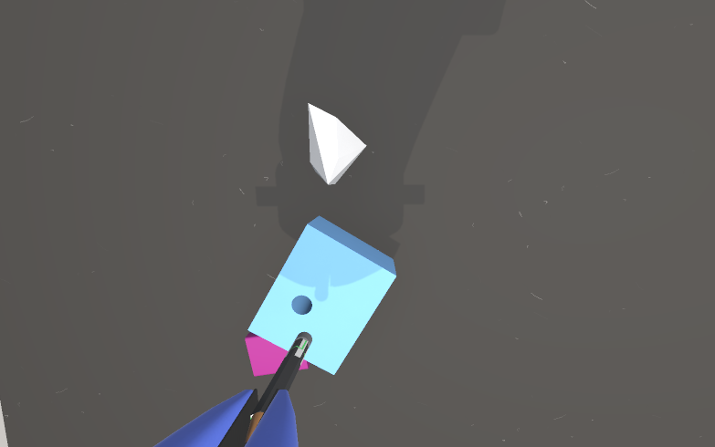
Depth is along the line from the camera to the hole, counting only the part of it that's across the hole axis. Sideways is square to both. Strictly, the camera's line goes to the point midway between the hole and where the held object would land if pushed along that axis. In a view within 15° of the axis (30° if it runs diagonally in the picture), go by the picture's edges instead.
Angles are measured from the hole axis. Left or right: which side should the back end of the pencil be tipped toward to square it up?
Right

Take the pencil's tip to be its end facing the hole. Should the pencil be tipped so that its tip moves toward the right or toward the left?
Its tip should move toward the left.

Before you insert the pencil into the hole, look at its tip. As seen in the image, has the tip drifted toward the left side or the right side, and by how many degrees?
The right side, 2 degrees

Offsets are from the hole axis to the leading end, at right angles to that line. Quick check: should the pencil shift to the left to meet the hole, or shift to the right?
It should shift to the left.

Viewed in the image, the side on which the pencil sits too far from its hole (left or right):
Right
